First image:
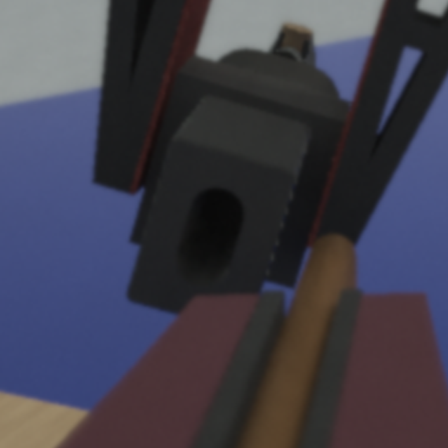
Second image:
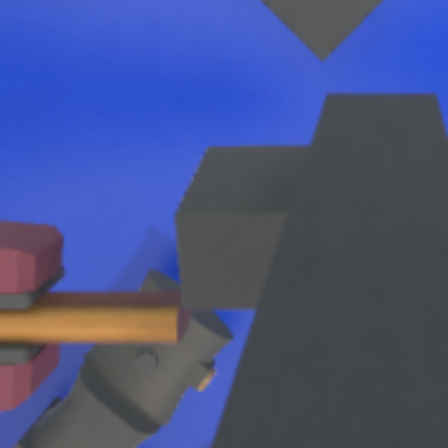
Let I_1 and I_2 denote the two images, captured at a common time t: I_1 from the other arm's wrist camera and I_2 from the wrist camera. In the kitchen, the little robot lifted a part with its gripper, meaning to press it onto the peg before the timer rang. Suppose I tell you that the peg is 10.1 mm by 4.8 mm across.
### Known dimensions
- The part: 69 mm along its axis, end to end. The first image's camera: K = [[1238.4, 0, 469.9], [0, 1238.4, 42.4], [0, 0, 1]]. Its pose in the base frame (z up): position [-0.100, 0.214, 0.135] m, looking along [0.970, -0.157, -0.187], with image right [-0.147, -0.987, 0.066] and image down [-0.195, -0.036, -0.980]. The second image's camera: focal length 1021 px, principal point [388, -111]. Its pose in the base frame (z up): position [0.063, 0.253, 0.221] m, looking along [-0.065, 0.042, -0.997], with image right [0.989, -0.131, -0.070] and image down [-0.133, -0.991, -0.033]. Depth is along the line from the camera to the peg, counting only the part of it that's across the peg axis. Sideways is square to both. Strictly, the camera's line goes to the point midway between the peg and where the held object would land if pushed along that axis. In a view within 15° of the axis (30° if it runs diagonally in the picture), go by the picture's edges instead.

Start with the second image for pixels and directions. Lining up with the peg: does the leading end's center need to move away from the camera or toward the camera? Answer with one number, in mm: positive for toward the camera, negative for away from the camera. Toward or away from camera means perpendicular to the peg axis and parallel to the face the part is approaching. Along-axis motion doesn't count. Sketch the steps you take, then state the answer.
The second image: leading end at [195, 223], peg at [184, 315]
The first image: leading end at [209, 237], peg at [333, 282]
Let g be the gap along the axis, d the offset away from the second image's camera, and s the offset downward in the second image
s ≈ -11.3 mm
In the second image it looks 0.6 mm out along the axis: 0.98 g + 0.18 d + 0.01 s = 0.6
In the first image it looks 1.1 mm out along the axis: 0.32 g - 0.81 d + 0.49 s = 1.1
Solving: g = 2.1 mm, d = -7.4 mm
=> -7.4
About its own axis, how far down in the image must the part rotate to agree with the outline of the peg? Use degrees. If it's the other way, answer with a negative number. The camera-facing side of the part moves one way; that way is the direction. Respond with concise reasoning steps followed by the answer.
Across its leading end, its midline runs from [191, 176] to [199, 269]
Matched to the peg, that would run from [195, 170] to [195, 276]
So it's rolled about 18° down in the image
=> -18
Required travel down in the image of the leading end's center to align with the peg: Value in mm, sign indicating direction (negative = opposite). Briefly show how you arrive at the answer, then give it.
Leading end at [195, 223], peg at [184, 315]
Gap along the axis ≈ 2.1 mm
Pushed straight on, it lands at [179, 223]
Its miss has a component of 92.6 px up in the image
Scale that way ≈ 8.2 px/mm
Offset = 92.6 / 8.2 = 11.3 mm
=> 11.3
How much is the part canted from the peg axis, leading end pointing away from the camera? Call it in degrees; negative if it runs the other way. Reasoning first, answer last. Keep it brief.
If it were straight, the part would be seen about 80° from end-on
It's seen about 76° from end-on
Its rear end leans 80 - 76 = 4° toward the camera, so its leading end points away from the camera
=> 4
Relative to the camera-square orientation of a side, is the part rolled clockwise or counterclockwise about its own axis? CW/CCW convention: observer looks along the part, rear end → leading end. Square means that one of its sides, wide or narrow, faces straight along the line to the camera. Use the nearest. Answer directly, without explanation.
Counterclockwise
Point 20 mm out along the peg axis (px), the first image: [348, 229]
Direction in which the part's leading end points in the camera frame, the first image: [0.04, 0.18, -0.98]
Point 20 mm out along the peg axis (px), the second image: [335, 315]
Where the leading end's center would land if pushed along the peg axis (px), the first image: [206, 243]
